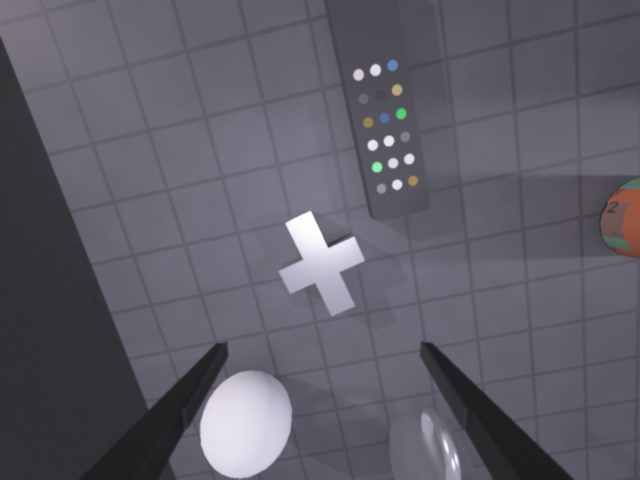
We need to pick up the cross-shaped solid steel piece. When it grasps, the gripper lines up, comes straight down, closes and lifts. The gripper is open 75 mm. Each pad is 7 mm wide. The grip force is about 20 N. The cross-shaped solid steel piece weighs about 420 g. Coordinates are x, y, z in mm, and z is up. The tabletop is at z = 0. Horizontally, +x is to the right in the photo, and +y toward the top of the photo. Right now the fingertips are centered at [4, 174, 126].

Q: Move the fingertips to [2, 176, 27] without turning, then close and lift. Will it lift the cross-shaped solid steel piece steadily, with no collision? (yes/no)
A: no
